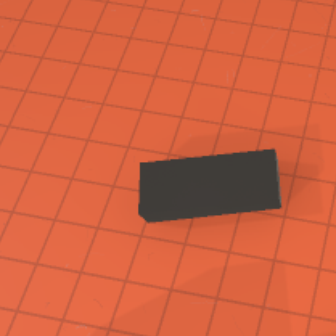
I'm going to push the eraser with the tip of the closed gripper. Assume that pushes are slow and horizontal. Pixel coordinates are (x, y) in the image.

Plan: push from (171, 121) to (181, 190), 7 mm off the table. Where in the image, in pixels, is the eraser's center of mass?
(211, 185)

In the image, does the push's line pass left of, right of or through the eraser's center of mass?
Left of it

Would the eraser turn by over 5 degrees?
Yes
